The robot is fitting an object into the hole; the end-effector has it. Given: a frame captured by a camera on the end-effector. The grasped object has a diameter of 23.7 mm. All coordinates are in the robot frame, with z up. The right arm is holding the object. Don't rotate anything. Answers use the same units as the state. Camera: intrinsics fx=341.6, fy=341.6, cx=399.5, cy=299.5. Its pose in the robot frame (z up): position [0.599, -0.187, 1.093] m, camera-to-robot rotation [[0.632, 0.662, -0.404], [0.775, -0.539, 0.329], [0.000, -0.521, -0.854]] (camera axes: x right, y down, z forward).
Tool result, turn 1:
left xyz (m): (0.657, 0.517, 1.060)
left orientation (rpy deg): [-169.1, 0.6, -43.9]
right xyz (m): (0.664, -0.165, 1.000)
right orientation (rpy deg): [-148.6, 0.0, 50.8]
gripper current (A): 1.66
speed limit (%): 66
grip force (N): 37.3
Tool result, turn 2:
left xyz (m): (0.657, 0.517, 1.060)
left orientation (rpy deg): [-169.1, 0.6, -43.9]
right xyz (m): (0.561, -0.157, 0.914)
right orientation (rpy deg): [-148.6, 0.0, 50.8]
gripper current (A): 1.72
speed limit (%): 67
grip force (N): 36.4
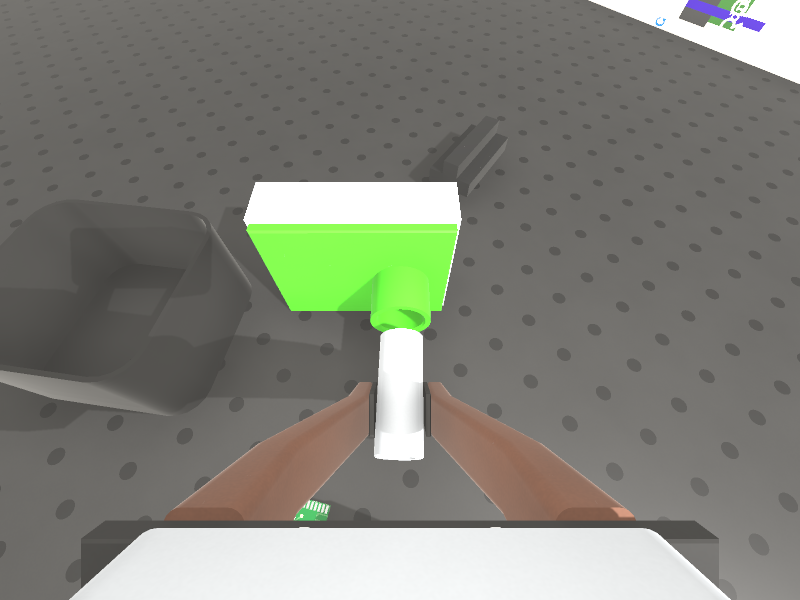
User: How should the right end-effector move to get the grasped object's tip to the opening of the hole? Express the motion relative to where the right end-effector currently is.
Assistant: (-0.007, 0.005, 0.004)
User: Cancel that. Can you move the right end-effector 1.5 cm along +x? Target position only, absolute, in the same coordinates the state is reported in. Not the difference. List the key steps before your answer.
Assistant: Now at (0.561, -0.157, 0.914)
Move by (0.015, 0.000, 0.000)
x: 0.561 + 0.015 = 0.576
y: -0.157 + 0.000 = -0.157
z: 0.914 + 0.000 = 0.914
Answer: (0.576, -0.157, 0.914)
